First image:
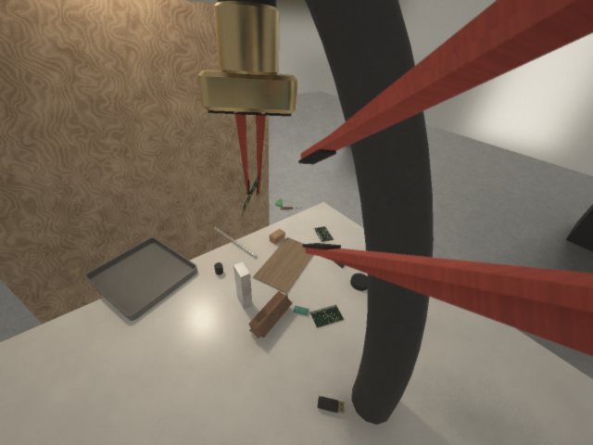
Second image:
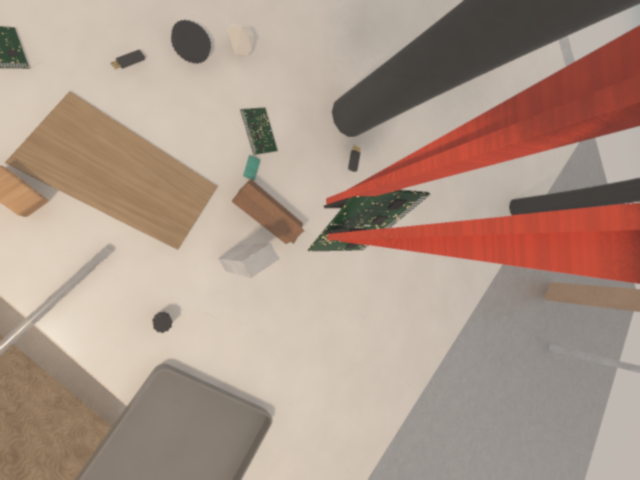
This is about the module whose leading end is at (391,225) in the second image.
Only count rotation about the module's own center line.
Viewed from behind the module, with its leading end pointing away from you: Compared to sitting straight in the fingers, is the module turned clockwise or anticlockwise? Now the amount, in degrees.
Anticlockwise, 24.6 degrees
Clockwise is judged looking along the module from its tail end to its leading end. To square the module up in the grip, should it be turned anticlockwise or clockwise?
Clockwise
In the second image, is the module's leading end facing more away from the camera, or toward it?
Away
